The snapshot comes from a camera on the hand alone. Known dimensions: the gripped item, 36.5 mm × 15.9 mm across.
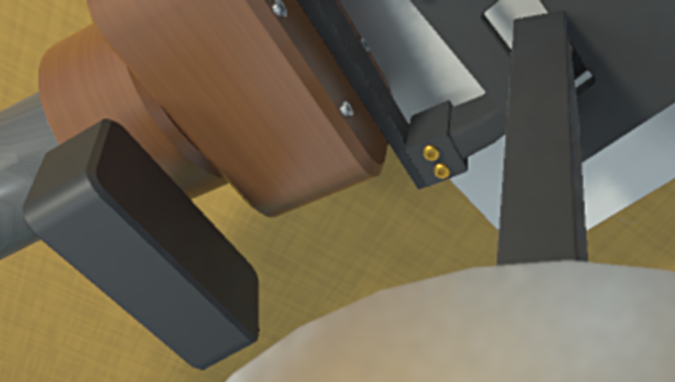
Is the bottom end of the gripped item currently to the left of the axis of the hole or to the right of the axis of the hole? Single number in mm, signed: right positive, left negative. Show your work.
Leading end at [548, 74], hole at [539, 50]
Gap along the axis ≈ 0.2 mm
Pushed straight in, it lands at [548, 73]
Its miss has a component of 8.4 px right
Scale that way ≈ 3.19 px/mm
Offset = 8.4 / 3.19 = 2.6 mm
=> 2.6
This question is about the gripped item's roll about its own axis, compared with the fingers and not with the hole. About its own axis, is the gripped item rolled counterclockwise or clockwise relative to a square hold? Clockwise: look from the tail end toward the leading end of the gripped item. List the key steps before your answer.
Across its leading end, its midline runs from [523, 78] to [573, 69]
Square in the fingers, that would run from [523, 73] to [573, 74]
So it's rolled about 10° counterclockwise
=> Counterclockwise
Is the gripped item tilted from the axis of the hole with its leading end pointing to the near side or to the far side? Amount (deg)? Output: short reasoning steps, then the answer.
If it were straight, the gripped item would be seen about 25° from end-on
It's seen about 25° from end-on
Its tail end leans 25 - 25 = 0°
=> 0°
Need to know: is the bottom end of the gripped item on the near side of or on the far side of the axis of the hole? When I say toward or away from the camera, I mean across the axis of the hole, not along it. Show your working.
Leading end at [548, 74], hole at [539, 50]
Gap along the axis ≈ 0.2 mm
Pushed straight in, it lands at [548, 73]
Its miss has a component of 23.8 px to the far side
Scale that way ≈ 3.21 px/mm
Offset = 23.8 / 3.21 = 7.4 mm
=> Far side
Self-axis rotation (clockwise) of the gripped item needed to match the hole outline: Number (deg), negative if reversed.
-28
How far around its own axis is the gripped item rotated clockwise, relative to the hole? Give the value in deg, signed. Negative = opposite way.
28
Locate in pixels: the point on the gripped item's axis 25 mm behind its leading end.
[548, 113]
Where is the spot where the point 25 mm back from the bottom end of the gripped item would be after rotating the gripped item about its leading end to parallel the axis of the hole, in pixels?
[548, 113]
